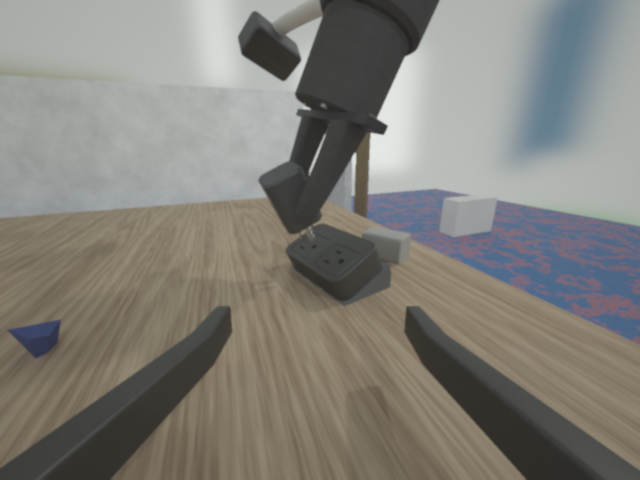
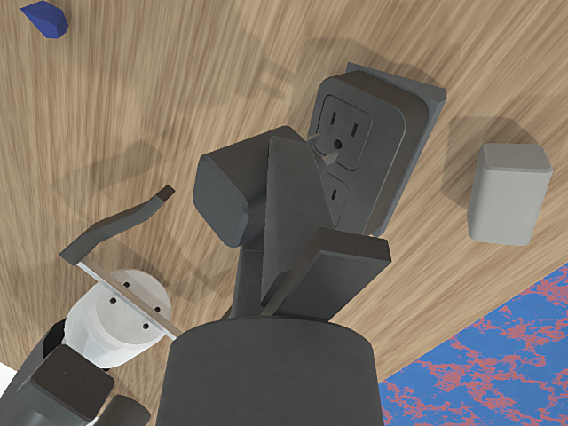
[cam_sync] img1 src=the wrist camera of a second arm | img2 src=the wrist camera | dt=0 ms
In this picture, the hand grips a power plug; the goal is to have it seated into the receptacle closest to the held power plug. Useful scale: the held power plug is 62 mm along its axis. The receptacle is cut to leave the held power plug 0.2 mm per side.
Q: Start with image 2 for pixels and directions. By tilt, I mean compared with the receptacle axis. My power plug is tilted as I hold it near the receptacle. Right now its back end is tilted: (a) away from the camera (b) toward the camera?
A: a
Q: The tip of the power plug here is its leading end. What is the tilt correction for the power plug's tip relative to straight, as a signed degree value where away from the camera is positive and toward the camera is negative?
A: +3°
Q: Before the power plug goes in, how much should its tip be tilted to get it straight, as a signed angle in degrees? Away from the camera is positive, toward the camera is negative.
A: +3°
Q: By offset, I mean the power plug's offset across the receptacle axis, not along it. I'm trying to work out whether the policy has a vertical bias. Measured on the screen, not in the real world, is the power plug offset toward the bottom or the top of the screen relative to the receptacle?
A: Bottom
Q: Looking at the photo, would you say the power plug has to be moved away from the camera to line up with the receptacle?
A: No
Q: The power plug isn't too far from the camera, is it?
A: Yes, it is.
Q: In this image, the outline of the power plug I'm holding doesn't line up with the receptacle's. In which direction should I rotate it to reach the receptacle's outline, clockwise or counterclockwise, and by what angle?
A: Counterclockwise, 14°.
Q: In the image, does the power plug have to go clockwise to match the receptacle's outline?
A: No.
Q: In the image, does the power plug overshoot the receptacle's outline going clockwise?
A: Yes.
